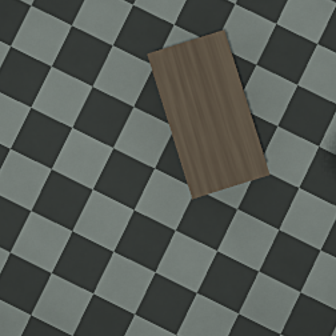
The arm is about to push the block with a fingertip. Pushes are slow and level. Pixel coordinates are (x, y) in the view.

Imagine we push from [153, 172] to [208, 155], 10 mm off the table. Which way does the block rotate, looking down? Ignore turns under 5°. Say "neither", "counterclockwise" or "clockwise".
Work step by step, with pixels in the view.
In the view, it goes mostly right.
The center of mass is at [206, 113].
The push's line passes below the center of mass.
Pushing right, below the center of mass, turns it counterclockwise.
Answer: counterclockwise
